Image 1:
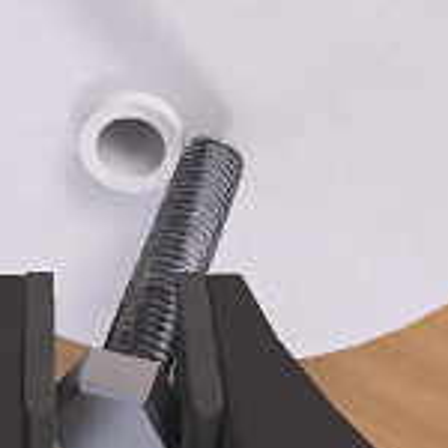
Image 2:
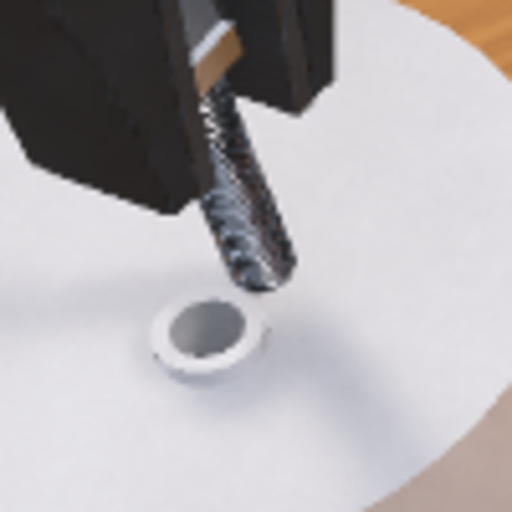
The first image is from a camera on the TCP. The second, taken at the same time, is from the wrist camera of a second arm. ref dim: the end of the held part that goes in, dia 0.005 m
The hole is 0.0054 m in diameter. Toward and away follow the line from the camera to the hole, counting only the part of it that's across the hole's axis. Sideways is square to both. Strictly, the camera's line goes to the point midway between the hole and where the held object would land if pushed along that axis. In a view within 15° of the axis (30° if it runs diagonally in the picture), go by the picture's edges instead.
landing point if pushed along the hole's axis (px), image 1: (213, 156)

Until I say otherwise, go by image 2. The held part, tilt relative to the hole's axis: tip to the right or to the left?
right
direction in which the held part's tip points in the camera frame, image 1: [0.27, -0.45, 0.85]
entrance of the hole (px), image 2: (207, 328)

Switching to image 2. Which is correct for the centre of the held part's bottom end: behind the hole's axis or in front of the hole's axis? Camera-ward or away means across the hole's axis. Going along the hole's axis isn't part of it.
behind

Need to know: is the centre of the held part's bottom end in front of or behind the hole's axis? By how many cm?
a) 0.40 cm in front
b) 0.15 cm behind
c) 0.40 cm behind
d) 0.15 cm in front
c
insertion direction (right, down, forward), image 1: [0.11, -0.40, 0.91]
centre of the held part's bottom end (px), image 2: (262, 265)
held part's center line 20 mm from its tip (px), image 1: (147, 333)
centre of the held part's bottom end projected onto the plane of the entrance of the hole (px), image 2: (264, 271)
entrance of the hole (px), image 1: (130, 147)
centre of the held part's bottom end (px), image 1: (213, 160)
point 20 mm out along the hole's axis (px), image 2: (146, 130)
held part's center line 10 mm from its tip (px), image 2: (231, 189)
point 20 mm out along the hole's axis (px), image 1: (102, 304)

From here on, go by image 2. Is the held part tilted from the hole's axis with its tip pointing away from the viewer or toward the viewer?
away

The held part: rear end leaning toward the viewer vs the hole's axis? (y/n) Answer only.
yes
